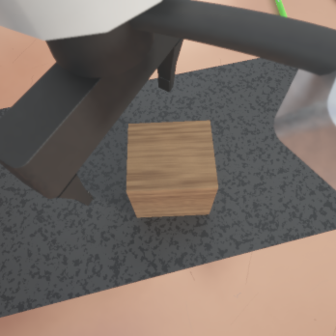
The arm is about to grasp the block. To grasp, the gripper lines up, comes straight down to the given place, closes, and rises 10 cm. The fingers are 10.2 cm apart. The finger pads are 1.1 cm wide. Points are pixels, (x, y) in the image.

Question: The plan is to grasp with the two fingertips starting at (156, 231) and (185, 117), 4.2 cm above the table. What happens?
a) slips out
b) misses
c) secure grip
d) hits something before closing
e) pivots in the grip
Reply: c
